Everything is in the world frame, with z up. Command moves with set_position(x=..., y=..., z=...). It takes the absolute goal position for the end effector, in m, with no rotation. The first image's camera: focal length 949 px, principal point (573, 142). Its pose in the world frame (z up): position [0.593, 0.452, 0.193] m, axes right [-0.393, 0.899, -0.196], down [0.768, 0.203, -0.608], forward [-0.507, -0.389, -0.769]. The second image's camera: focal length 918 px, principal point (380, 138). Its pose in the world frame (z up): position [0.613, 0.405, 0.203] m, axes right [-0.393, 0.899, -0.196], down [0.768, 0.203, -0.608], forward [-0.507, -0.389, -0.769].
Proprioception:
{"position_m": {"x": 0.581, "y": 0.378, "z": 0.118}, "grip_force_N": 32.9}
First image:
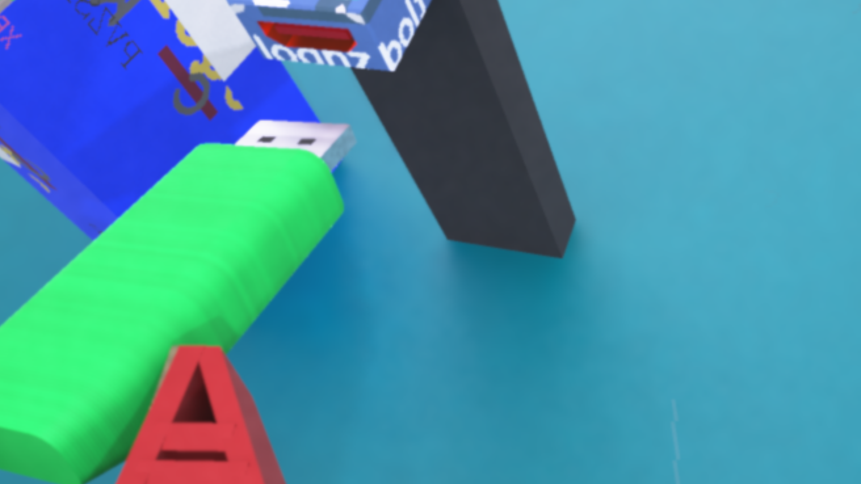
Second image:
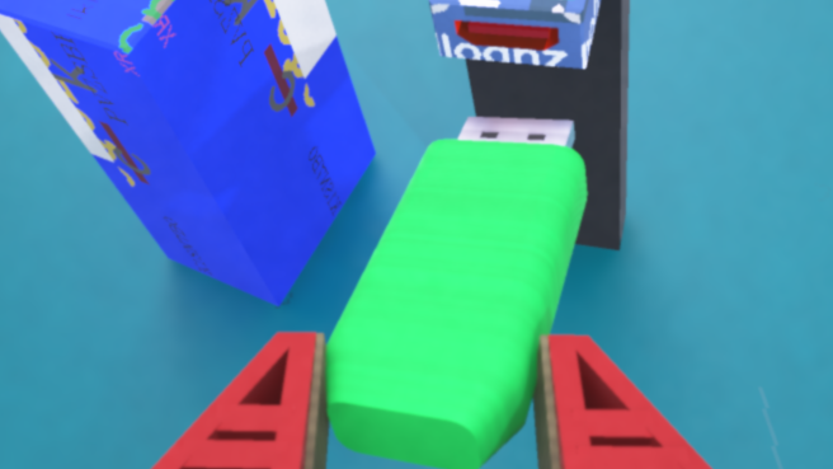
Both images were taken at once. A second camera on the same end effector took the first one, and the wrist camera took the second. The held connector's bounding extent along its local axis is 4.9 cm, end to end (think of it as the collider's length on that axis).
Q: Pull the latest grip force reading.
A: 32.9 N

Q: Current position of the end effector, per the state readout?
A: {"x": 0.581, "y": 0.378, "z": 0.118}

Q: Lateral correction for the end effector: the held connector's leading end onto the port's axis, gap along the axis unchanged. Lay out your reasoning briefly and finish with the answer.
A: Now at {"x": 0.581, "y": 0.378, "z": 0.118}
Move by {"x": 0.000, "y": -0.004, "z": 0.005}
x: 0.581 + 0.000 = 0.581
y: 0.378 - 0.004 = 0.374
z: 0.118 + 0.005 = 0.123
Answer: set_position(x=0.581, y=0.374, z=0.123)
